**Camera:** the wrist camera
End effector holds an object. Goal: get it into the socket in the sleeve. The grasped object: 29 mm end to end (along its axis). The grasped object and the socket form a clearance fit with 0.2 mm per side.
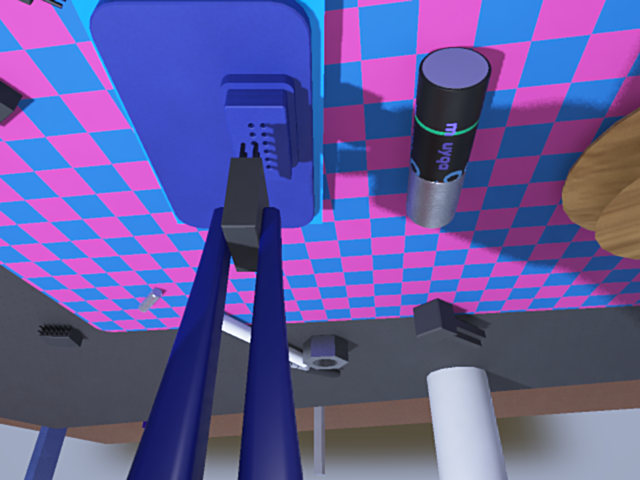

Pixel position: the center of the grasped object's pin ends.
[253, 166]
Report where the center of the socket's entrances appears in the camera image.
[260, 147]
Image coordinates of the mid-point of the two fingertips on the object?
[248, 213]
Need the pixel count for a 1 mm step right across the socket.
3.3
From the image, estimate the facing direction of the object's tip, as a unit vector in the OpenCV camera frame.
[-0.01, -0.84, 0.55]
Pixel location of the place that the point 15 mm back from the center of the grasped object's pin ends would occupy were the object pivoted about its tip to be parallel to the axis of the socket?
[249, 208]
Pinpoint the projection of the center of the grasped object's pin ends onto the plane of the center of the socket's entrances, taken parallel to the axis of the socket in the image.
[256, 140]
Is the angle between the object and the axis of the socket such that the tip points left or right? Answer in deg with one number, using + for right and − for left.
0
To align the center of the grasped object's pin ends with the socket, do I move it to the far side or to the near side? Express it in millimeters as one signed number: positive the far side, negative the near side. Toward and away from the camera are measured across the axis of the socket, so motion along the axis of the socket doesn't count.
+3
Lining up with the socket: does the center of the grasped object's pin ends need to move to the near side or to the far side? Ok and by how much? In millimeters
3 mm to the far side
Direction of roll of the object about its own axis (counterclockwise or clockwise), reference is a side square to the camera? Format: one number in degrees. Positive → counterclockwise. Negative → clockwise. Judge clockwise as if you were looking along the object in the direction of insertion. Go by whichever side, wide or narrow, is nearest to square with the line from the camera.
+11
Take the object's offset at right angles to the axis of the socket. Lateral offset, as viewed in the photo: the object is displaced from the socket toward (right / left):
Left
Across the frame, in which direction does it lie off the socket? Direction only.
left
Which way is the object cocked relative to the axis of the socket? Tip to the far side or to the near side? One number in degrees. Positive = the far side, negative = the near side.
0
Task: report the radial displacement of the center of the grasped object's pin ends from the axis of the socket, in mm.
3
